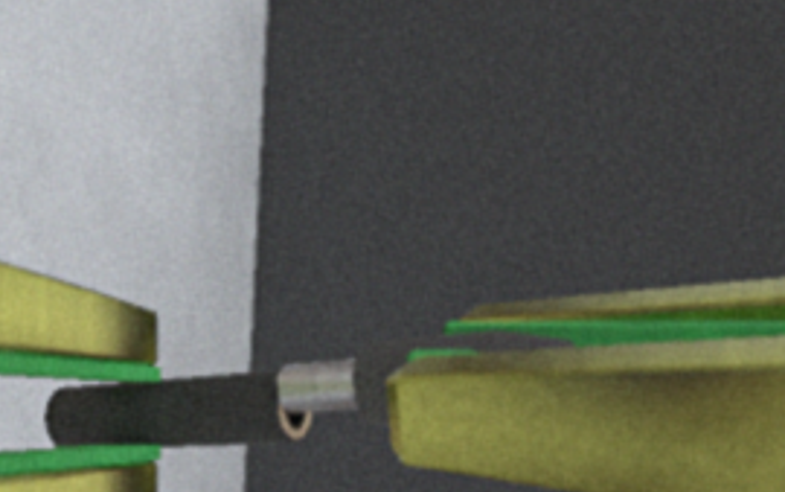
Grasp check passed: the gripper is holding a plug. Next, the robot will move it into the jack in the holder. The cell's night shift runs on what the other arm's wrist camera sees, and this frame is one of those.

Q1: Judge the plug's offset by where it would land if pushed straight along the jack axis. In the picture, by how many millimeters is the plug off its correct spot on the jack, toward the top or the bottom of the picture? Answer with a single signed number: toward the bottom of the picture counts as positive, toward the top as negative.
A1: -2 mm

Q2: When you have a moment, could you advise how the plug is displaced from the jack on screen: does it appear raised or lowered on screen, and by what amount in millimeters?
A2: Raised, 2 mm

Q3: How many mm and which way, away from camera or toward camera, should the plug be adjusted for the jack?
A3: 3 mm away from the camera.
